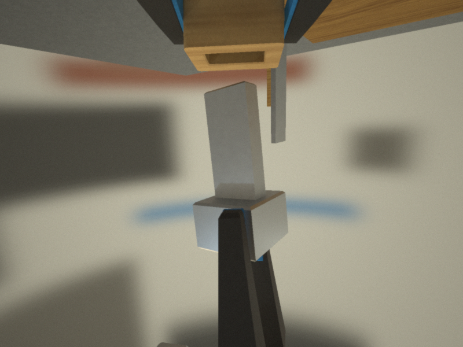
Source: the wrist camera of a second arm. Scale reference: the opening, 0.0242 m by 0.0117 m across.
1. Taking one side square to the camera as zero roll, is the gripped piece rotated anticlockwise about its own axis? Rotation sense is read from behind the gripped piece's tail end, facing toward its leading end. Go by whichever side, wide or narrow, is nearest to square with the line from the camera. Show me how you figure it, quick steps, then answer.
Across its leading end, its midline runs from (211,93) to (249,82)
Square to the camera, that would run from (206,90) to (252,85)
So it's rolled about 36° anticlockwise
Answer: Yes

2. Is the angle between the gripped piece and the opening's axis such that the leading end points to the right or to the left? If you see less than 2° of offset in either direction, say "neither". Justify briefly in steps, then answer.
Leading end at (229,88)
50 mm back along its center line: (240,203)
If it were straight, that would be at (230,205)
The difference has a component of 10.3 px to the right
At about 2.27 px/mm, that's 10.3 / 2.27 = 4.5 mm
Its tail end leans asin(4.5 / 50) = 5° that way, so its leading end points to the left
Answer: Left

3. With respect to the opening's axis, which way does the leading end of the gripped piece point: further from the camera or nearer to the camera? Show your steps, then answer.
If it were straight, the gripped piece would be seen about 74° from end-on
It's seen about 77° from end-on
Its tail end leans 77 - 74 = 3° further from the camera, so its leading end points nearer to the camera
Answer: Nearer

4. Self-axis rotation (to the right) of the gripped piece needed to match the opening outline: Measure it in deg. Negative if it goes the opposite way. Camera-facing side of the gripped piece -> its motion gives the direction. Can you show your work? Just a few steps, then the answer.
Across its leading end, its midline runs from (211,93) to (249,82)
Matched to the opening, that would run from (206,91) to (252,85)
So it's rolled about 31° to the left
Answer: 31

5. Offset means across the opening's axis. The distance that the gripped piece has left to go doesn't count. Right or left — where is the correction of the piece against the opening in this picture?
Right

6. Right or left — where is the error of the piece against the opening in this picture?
Left

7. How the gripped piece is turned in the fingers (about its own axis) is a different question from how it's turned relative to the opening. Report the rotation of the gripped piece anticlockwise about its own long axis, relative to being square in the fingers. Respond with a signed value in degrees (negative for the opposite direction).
23
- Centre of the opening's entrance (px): (235,59)
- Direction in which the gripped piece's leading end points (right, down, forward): [-0.10, -0.99, -0.11]
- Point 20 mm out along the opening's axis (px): (235,107)
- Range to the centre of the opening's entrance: 11.0 cm
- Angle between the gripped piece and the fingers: 0°
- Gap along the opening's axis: 12.1 mm
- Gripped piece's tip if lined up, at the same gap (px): (235,88)
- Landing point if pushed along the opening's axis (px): (228,58)
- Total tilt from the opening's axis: 6°
